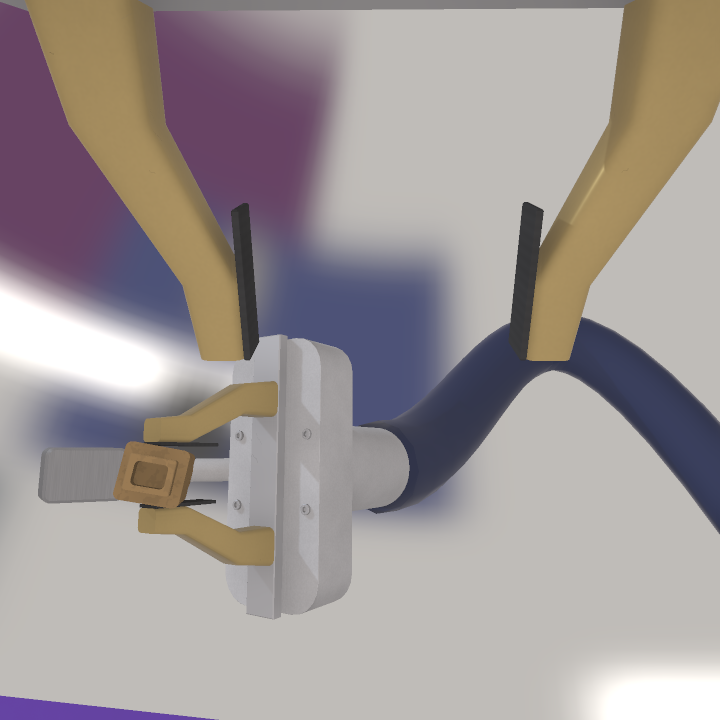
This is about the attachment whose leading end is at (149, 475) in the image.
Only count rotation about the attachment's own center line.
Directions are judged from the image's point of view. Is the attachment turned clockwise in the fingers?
yes

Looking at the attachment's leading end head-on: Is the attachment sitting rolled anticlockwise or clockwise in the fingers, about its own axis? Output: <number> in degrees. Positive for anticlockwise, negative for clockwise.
-10.6

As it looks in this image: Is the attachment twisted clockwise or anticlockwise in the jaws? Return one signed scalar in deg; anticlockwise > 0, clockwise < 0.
-10.6

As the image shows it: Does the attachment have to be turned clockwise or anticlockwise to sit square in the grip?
anticlockwise
